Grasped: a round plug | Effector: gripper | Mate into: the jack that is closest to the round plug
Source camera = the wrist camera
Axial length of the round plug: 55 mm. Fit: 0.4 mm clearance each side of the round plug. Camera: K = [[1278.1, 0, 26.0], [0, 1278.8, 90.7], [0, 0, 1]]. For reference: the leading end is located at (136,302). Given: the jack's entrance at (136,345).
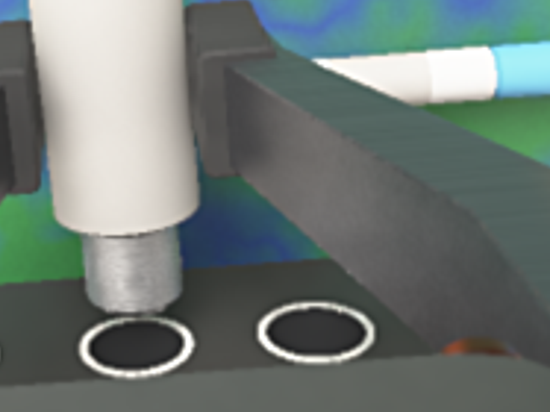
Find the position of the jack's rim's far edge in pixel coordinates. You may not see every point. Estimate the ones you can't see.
(133,320)

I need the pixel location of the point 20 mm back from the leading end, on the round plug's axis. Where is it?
(122,162)

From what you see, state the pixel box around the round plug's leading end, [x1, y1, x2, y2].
[103, 287, 169, 317]

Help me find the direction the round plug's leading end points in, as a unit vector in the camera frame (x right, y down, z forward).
[0.12, 0.95, 0.29]

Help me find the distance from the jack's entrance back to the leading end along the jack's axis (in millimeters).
6 mm

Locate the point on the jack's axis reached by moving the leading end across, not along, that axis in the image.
(132,304)

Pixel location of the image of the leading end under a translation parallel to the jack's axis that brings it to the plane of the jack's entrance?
(139,342)

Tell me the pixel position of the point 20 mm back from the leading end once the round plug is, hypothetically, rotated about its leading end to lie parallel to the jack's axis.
(124,164)

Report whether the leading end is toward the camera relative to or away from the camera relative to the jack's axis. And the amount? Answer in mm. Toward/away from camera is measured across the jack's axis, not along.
Away, 1 mm

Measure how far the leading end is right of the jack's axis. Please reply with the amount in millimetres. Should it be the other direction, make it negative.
1

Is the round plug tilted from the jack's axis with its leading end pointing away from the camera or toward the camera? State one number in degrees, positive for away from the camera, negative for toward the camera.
-2.4
